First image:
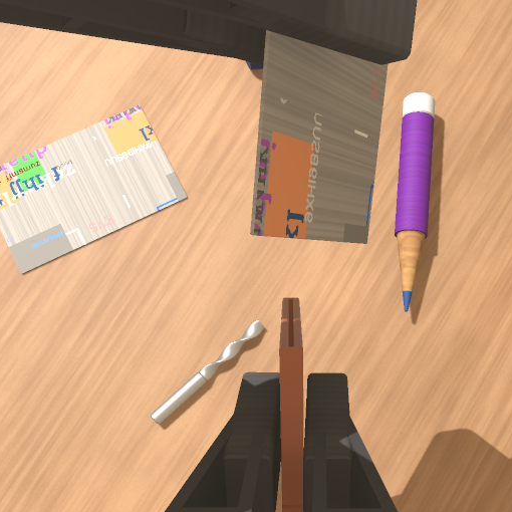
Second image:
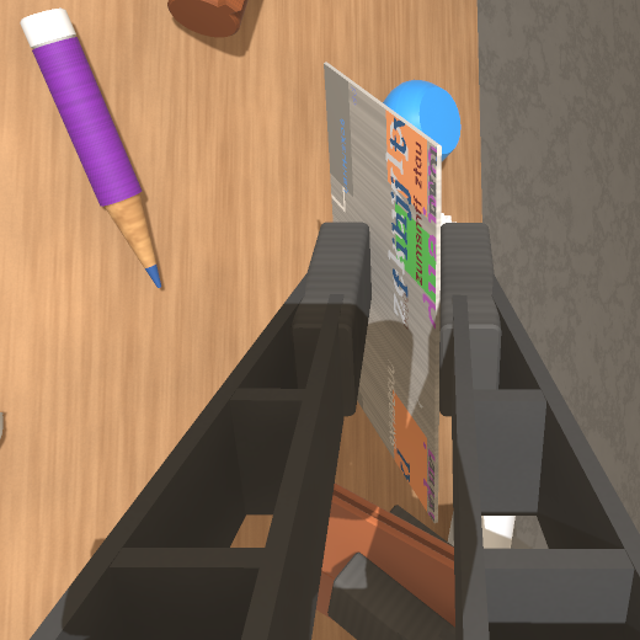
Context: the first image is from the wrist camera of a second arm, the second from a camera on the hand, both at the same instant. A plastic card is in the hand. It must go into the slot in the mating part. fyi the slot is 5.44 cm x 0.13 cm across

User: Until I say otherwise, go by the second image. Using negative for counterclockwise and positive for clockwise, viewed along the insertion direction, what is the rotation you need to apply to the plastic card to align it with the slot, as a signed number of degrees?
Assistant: -32.2°
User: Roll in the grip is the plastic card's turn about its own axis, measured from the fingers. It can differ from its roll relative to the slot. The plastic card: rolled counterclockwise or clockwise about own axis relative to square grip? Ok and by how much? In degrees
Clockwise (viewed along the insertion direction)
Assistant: Counterclockwise, 27.4 deg
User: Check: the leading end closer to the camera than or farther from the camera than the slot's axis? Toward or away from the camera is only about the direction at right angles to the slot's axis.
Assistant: Farther
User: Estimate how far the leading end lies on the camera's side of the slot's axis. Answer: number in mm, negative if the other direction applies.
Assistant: -5
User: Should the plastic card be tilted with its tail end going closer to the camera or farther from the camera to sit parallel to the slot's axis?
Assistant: Closer
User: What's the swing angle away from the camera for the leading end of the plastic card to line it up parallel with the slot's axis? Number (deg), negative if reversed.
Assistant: 7.2
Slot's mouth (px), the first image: (291, 318)
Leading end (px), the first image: (317, 240)
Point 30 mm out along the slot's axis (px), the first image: (289, 193)
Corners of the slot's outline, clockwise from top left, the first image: (288, 299), (293, 299), (294, 344), (288, 344)
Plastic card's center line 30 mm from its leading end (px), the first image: (330, 108)
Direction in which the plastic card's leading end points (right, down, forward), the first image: [-0.11, 0.97, 0.20]
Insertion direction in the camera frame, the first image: [0.00, 0.96, 0.28]
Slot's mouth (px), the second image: (370, 511)
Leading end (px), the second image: (384, 441)
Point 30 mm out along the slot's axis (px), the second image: (366, 429)
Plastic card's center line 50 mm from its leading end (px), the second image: (379, 260)
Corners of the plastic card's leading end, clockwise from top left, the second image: (344, 380), (347, 379), (435, 518), (431, 519)
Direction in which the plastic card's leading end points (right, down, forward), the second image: [-0.01, 0.90, 0.44]
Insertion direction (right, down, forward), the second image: [-0.02, 0.84, 0.55]
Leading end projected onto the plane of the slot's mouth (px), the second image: (386, 492)
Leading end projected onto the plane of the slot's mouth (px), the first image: (317, 318)
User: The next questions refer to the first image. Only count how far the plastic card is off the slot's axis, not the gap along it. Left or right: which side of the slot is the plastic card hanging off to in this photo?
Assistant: right
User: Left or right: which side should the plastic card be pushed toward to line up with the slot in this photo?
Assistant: left
